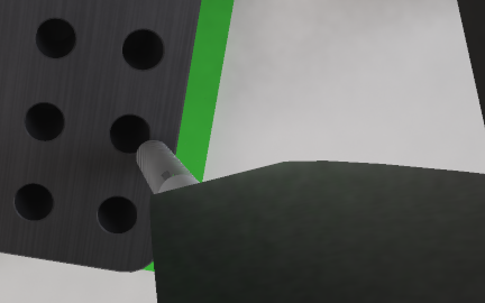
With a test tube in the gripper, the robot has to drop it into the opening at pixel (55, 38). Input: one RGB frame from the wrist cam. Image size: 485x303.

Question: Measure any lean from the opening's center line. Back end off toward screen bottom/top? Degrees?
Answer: Toward screen top, 6.6°

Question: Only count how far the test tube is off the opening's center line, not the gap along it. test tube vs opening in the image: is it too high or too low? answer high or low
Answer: low

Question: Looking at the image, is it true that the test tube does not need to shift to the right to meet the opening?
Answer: Yes
